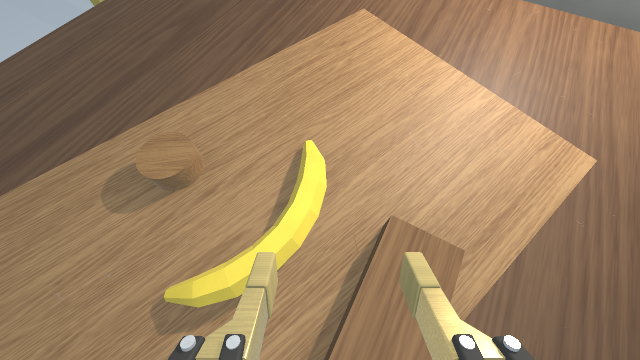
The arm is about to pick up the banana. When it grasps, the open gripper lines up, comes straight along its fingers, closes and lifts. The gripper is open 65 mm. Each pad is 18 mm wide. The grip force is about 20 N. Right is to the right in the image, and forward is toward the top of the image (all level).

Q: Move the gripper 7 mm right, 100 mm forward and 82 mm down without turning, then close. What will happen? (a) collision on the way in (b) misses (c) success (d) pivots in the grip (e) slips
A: a

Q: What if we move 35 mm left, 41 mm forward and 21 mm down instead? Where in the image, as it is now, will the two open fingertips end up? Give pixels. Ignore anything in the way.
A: (233, 208) and (330, 208)

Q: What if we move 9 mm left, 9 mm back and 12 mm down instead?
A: (262, 288) and (380, 288)

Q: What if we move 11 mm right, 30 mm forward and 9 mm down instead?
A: (300, 217) and (406, 217)

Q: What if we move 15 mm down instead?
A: (280, 270) and (393, 271)

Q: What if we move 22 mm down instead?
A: (282, 272) and (390, 272)

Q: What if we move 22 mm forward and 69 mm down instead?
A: (292, 250) and (372, 250)

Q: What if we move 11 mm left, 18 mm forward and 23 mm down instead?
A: (267, 243) and (368, 243)

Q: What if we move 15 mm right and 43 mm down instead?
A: (309, 276) and (405, 276)
